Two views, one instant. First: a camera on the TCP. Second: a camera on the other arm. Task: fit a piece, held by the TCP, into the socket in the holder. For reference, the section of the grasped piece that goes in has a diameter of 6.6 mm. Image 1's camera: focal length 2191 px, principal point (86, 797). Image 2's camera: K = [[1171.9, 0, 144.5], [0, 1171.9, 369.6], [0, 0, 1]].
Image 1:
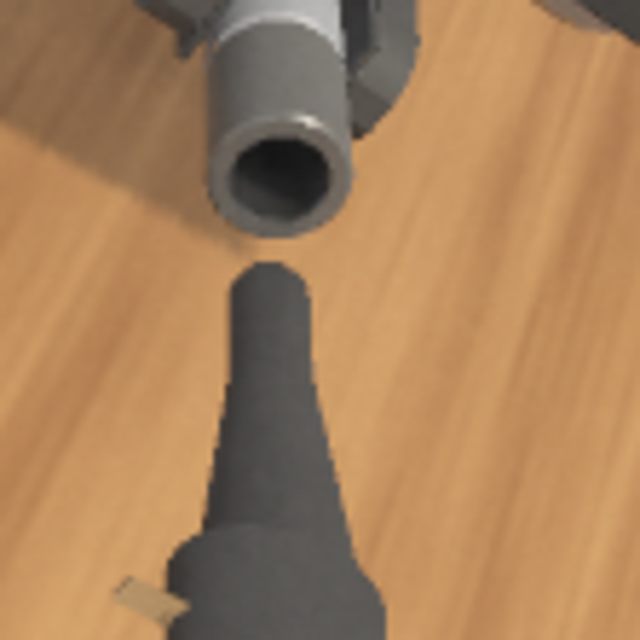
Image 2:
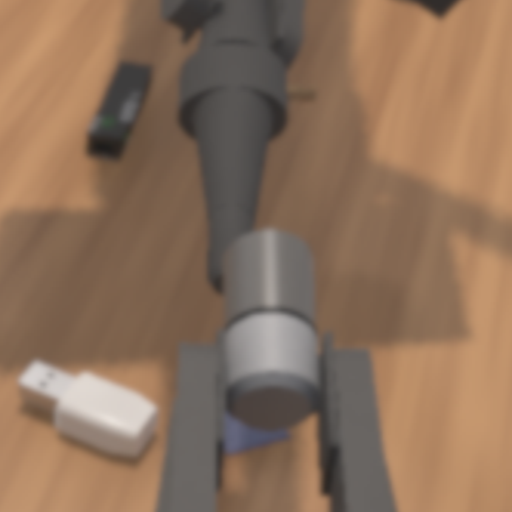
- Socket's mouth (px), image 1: (279, 180)
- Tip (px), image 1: (268, 286)
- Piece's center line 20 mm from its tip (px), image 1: (272, 456)
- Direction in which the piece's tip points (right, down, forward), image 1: [0.04, -0.77, 0.63]
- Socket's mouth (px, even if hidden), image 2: (267, 259)
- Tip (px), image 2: (230, 285)
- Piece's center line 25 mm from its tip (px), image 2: (232, 161)
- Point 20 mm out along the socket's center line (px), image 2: (265, 155)
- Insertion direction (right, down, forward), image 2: [-0.05, 0.79, -0.62]
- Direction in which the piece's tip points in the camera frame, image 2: [-0.05, 0.78, -0.62]
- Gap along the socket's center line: 1.9 mm
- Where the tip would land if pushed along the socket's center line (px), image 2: (230, 295)
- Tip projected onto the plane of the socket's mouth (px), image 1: (267, 271)

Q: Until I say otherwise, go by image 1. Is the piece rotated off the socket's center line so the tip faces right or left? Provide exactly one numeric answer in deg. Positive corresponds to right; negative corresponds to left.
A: 1

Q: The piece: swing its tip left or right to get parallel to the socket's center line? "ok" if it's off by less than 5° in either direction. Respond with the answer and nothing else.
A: ok

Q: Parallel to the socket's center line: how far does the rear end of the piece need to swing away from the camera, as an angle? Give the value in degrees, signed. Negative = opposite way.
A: 0

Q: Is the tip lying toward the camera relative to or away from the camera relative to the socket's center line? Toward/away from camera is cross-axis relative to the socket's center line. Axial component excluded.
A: Away

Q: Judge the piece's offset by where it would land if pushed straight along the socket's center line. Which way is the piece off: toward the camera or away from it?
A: Away from the camera, 8.4 mm.
